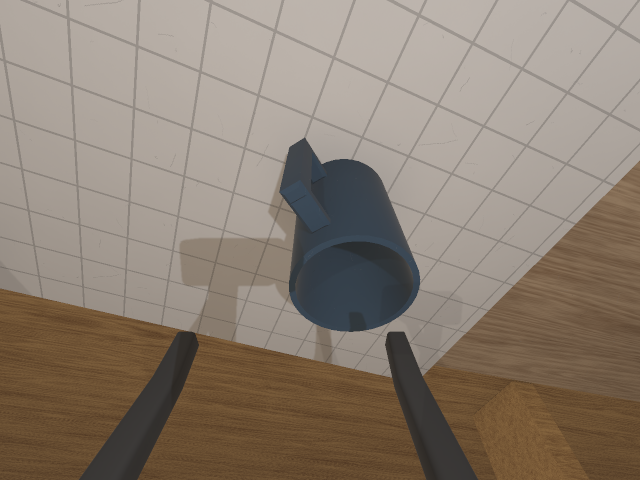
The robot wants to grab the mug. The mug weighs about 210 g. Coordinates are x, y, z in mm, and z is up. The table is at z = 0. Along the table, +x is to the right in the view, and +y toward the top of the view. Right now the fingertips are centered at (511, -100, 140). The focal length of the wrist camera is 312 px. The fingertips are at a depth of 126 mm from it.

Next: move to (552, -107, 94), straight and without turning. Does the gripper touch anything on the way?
Yes.
